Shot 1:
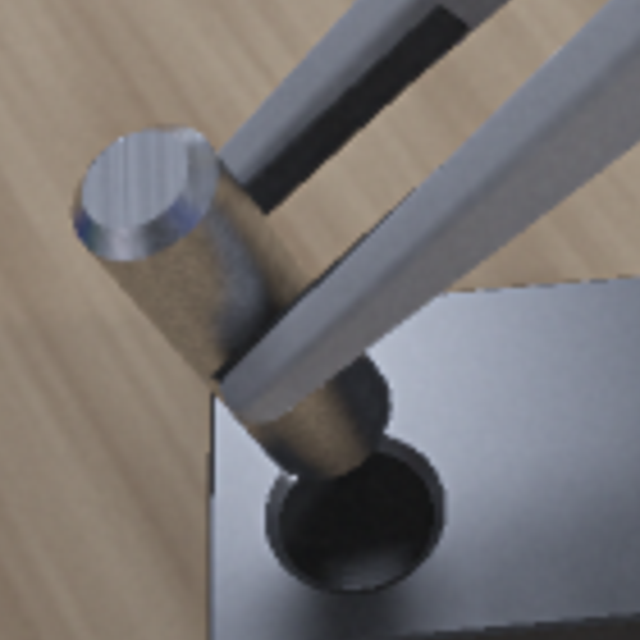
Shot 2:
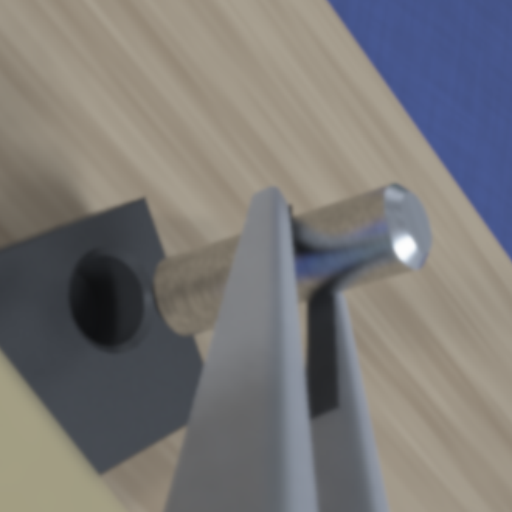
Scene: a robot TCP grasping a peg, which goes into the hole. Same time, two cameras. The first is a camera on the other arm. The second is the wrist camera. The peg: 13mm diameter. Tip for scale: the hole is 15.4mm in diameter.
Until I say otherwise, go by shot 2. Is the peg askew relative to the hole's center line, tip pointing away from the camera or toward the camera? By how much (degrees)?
15 degrees toward

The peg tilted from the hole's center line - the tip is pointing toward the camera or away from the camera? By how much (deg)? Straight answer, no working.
15 degrees toward

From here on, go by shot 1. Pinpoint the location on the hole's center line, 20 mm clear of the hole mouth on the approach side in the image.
(336, 403)

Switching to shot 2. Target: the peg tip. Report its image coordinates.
(170, 299)

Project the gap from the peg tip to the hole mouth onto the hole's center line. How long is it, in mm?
13.0 mm

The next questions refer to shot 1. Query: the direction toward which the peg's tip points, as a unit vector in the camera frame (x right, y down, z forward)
[0.30, 0.58, 0.76]

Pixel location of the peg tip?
(334, 425)

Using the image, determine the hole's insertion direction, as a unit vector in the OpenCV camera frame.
[0.03, 0.66, 0.75]

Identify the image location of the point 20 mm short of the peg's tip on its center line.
(251, 323)

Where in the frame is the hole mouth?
(355, 511)

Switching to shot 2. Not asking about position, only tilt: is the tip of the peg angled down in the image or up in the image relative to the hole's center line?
Down

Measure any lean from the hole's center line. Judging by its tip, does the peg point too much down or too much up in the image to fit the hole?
down

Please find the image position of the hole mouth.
(112, 299)

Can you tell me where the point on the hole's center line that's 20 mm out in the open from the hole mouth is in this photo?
(192, 282)

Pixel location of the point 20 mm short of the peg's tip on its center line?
(276, 266)

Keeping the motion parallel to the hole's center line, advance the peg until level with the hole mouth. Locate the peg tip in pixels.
(120, 309)

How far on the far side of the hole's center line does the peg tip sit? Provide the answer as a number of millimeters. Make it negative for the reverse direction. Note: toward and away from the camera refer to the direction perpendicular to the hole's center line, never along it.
1.1

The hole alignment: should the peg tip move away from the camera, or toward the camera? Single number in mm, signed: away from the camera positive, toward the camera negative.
-1.1

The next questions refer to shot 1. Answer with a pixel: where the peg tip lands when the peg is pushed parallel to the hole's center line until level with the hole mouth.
(346, 493)

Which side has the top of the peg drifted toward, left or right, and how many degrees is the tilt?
Left, 16°

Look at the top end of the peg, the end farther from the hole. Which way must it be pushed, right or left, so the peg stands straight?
Right
